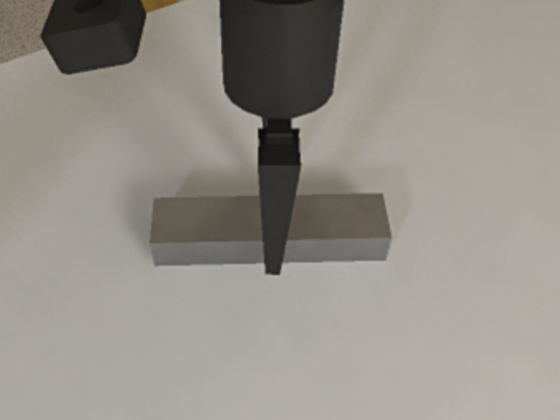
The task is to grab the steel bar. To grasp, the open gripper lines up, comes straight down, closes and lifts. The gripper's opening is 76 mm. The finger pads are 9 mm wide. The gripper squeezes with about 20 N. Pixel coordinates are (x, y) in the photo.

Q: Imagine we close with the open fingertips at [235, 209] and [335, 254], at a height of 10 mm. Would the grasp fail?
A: Yes
